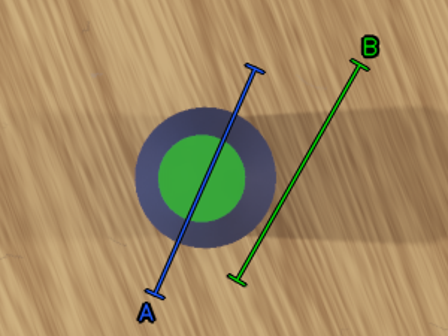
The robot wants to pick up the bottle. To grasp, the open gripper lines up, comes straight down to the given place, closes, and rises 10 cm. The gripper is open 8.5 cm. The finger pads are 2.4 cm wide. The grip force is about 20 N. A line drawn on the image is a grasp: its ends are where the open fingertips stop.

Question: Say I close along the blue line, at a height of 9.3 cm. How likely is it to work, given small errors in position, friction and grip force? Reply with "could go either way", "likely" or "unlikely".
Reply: likely
